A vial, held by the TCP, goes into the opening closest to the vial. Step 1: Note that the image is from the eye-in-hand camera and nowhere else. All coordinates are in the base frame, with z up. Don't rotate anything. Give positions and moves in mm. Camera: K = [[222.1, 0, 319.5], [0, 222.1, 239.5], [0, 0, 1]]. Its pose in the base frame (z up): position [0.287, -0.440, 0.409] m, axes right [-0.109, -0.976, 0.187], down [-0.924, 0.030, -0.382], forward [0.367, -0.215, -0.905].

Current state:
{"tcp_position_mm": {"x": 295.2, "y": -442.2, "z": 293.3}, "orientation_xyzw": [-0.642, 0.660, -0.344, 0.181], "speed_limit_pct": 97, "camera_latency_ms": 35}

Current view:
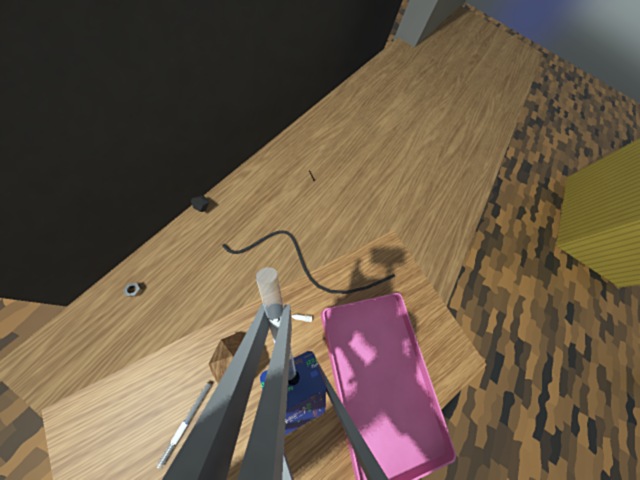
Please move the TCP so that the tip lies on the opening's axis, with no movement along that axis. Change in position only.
{"x": -0.3, "y": -1.5, "z": 0.4}
